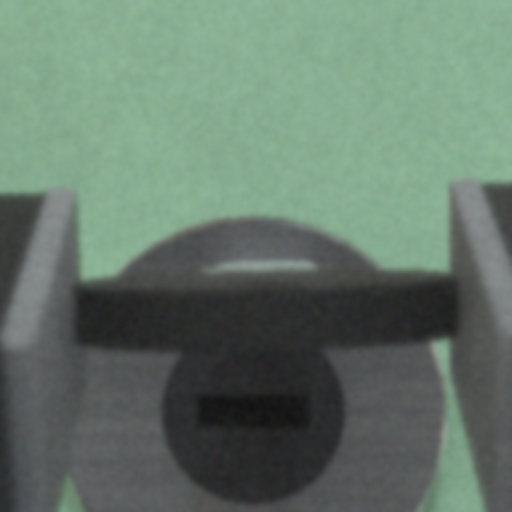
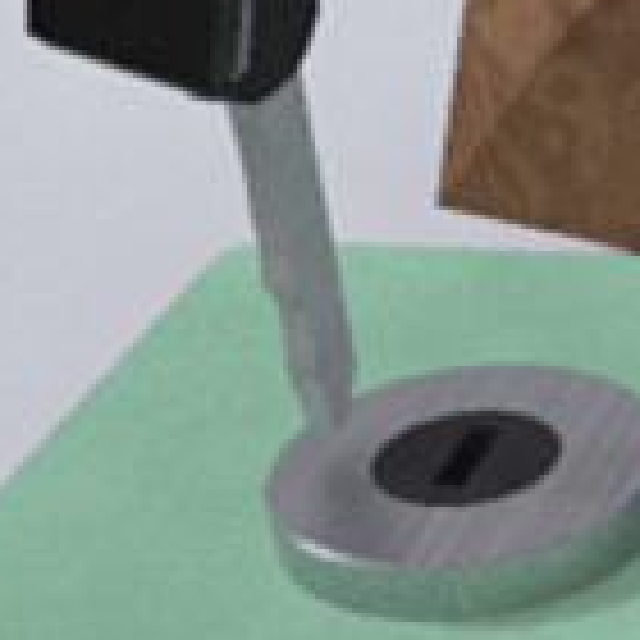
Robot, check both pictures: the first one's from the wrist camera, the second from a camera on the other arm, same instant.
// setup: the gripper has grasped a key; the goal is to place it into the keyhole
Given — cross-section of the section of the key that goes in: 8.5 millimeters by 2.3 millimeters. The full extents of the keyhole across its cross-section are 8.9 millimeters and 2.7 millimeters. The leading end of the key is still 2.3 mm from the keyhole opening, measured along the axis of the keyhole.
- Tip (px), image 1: (253, 275)
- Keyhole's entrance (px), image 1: (253, 411)
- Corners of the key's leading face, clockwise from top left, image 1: (236, 261), (269, 260), (270, 290), (237, 290)
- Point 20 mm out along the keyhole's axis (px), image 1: (251, 441)
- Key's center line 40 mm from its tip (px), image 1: (266, 309)
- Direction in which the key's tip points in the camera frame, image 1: [-0.01, 0.03, 1.00]
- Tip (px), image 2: (329, 423)
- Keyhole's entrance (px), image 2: (466, 457)
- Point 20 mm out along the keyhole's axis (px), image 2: (419, 214)
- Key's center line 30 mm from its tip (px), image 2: (253, 40)
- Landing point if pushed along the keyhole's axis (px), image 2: (334, 449)
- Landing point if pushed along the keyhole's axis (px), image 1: (253, 274)
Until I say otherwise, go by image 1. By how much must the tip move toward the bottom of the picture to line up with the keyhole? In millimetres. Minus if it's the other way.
+10.8
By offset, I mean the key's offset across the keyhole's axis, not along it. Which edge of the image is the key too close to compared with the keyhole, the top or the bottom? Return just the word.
top
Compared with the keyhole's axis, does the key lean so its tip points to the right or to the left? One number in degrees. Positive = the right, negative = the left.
-1
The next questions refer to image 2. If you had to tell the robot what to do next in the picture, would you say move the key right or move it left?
I'd say move it right.
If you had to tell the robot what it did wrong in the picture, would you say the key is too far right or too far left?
I'd say it's too far left.
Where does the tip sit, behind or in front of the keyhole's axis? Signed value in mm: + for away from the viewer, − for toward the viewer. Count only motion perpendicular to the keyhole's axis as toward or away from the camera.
+4.9
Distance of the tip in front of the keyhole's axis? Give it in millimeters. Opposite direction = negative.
-4.9
